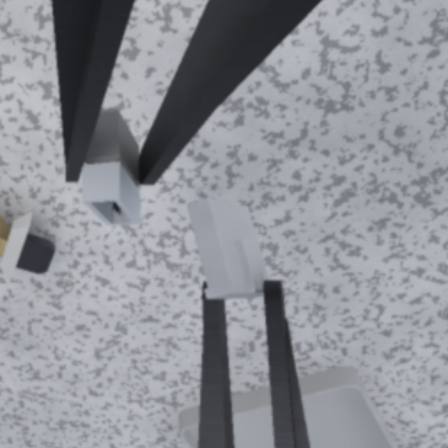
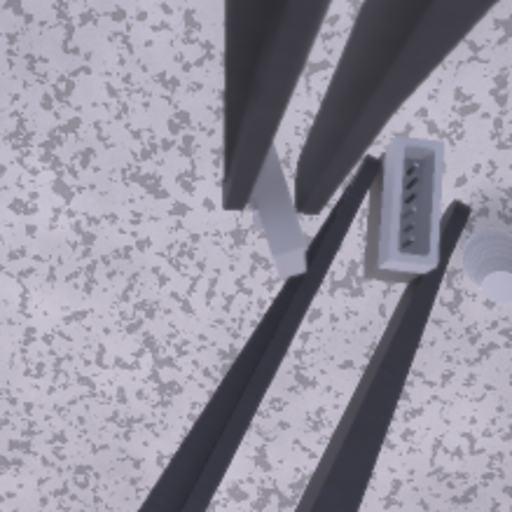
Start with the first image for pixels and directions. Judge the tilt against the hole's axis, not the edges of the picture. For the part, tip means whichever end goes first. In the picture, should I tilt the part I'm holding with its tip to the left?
No

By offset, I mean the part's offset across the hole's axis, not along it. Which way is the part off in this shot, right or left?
It's off to the right.

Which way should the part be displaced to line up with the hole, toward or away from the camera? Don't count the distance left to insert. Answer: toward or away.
away
